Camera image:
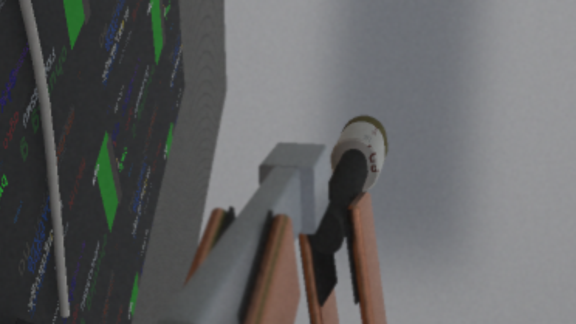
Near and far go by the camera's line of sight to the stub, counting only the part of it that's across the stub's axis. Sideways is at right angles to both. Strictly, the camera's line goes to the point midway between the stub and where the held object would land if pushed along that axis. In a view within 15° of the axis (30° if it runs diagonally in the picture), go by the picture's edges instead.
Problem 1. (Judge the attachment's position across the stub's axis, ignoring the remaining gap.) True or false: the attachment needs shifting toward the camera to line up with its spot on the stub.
False
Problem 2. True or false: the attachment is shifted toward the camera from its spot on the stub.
True
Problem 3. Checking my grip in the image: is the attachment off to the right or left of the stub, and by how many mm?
Left, 11 mm
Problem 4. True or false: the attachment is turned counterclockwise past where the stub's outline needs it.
False
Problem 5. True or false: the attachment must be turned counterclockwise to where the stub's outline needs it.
True
